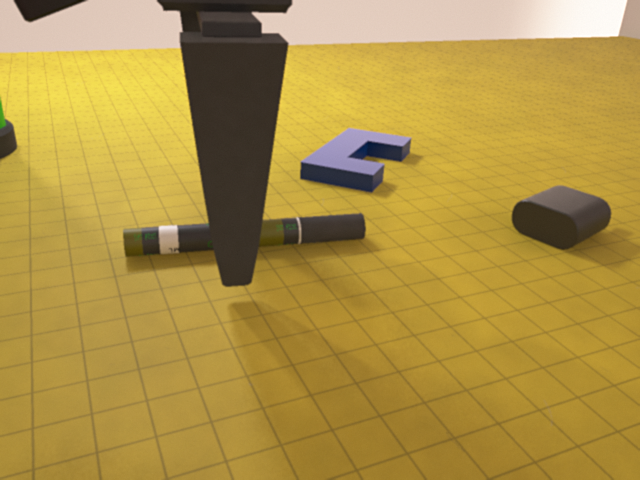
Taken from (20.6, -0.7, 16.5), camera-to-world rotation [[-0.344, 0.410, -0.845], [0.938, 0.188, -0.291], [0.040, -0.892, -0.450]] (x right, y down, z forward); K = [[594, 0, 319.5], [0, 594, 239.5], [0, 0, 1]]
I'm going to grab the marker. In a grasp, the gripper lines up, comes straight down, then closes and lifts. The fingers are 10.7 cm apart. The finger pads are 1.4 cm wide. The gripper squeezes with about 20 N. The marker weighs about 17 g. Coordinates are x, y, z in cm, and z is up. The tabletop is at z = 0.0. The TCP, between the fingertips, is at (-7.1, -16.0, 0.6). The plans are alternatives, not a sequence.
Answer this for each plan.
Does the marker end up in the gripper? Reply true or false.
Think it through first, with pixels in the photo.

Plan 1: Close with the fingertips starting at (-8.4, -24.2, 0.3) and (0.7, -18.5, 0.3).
Open fingertips: (125, 210) and (108, 298)
Their height above the table: 0.3 cm
Way in: clear.
The fingers overlap it by 1.3 cm from their tips.
Width at the pads: 1.5 cm
Once gripped, the pads press on it head-on.
Weight: about 17 g
Center of mass: (249, 234), 7.0 cm horizontally from the middle of where it's gripped
The pads can hold that.
Answer: true

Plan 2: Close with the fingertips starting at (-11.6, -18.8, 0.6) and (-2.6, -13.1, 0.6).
Open fingertips: (222, 202) and (236, 284)
Their height above the table: 0.6 cm
Way in: clear.
The fingers overlap it by 1.0 cm from their tips.
Width at the pads: 1.5 cm
Once gripped, the pads press on it head-on.
Weight: about 17 g
Center of mass: (249, 234), 1.2 cm horizontally from the middle of where it's gripped
The pads can hold that.
Answer: true

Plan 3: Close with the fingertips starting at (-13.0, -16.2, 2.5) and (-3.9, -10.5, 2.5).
Open fingertips: (266, 175) and (293, 250)
Their height above the table: 2.5 cm
Way in: clear.
Between the pads: nothing. They close 0.9 cm short of it.
Answer: false

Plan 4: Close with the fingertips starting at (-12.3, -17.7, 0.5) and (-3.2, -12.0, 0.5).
Open fingertips: (242, 203) and (262, 284)
Their height above the table: 0.5 cm
Way in: clear.
The fingers overlap it by 1.1 cm from their tips.
Width at the pads: 1.5 cm
Once gripped, the pads press on it head-on.
Weight: about 17 g
Center of mass: (249, 234), 0.1 cm horizontally from the middle of where it's gripped
The pads can hold that.
Answer: true

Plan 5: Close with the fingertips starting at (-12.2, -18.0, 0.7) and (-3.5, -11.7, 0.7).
Open fingertips: (237, 200) and (268, 280)
Their height above the table: 0.7 cm
Way in: clear.
The fingers overlap it by 0.9 cm from their tips.
Width at the pads: 1.5 cm
Once gripped, the pads press on it head-on.
Weight: about 17 g
Center of mass: (249, 234), 0.1 cm horizontally from the middle of where it's gripped
The pads can hold that.
Answer: true

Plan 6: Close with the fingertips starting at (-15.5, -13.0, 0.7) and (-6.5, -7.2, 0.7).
Open fingertips: (324, 196) and (369, 272)
Their height above the table: 0.7 cm
Way in: clear.
The fingers overlap it by 1.0 cm from their tips.
Width at the pads: 1.6 cm
Once gripped, the pads press on it head-on.
Weight: about 17 g
Center of mass: (249, 234), 5.8 cm horizontally from the middle of where it's gripped
The pads can hold that.
Answer: true
